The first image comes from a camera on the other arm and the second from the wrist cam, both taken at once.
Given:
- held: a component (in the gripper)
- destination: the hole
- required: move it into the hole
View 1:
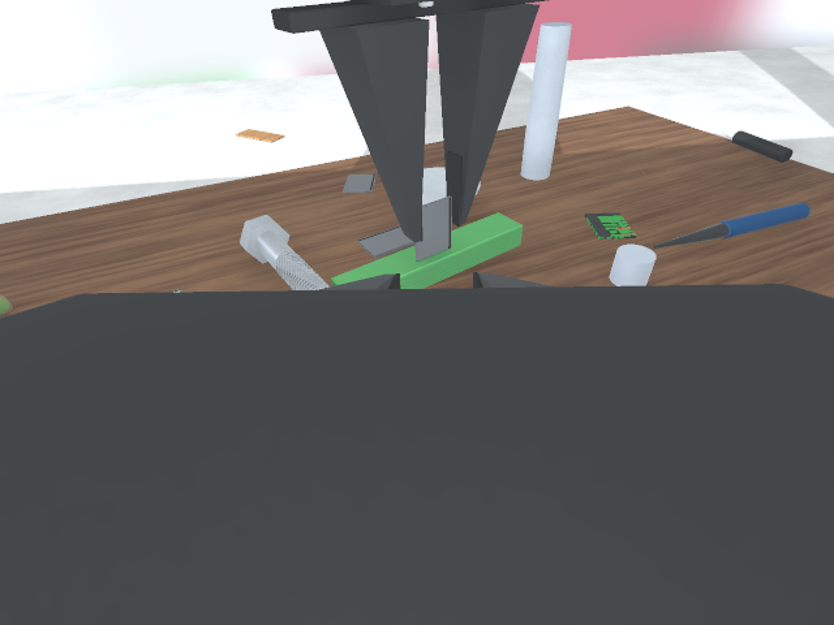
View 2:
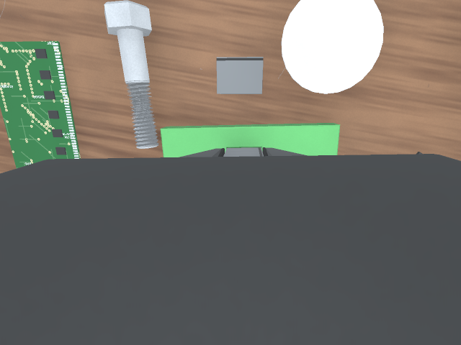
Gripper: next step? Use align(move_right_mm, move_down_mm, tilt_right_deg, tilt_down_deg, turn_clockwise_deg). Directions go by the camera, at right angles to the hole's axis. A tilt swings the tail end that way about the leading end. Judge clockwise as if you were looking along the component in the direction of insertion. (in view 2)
align(0.0, -0.1, 0, 0, 0)
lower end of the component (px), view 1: (433, 253)
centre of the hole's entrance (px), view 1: (433, 253)
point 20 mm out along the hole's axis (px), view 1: (433, 222)
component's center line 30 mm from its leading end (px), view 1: (433, 205)
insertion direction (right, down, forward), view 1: [0.04, 0.77, 0.64]
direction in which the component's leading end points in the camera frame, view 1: [0.04, 0.76, 0.64]
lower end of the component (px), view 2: (244, 149)
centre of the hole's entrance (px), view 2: (244, 149)
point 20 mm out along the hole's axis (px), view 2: (243, 155)
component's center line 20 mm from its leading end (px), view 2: (243, 155)
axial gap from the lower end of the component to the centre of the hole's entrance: 0 mm
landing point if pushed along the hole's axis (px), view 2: (244, 149)
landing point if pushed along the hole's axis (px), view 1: (433, 254)
